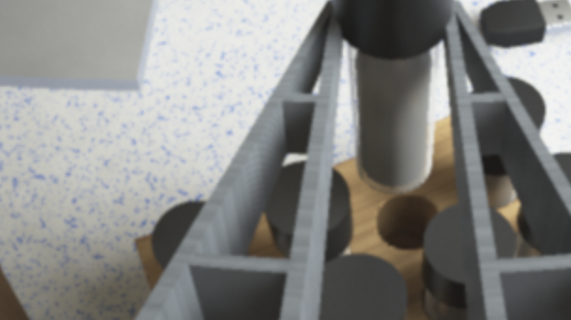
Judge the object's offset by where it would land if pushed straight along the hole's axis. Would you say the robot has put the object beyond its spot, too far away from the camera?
No
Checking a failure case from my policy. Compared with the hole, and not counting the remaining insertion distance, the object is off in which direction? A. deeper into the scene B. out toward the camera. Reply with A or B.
B
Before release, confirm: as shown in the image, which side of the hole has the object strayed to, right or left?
Left
